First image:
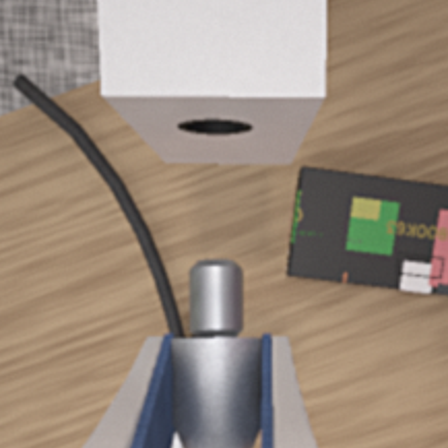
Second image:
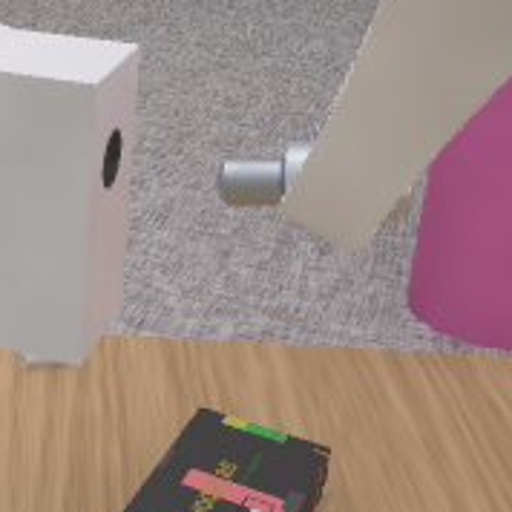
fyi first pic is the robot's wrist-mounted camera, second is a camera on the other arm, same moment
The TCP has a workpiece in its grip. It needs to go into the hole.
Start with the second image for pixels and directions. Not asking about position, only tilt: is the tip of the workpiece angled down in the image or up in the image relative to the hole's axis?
Down
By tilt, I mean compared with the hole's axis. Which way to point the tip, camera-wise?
Toward the camera.
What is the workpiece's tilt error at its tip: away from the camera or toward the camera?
The tip is off by 3° away from the camera.
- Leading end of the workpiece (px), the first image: x=215, y=261
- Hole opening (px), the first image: x=215, y=127
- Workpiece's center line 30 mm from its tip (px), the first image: x=218, y=425
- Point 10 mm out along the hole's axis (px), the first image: x=216, y=186
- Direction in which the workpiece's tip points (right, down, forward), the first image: [-0.02, -1.00, 0.00]
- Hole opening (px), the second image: x=112, y=158
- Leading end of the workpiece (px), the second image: x=221, y=180
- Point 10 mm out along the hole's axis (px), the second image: x=158, y=166
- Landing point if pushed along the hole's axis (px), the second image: x=111, y=162
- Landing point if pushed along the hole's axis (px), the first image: x=214, y=128
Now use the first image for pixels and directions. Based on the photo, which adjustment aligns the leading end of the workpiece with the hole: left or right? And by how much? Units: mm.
Right, 0.2 mm
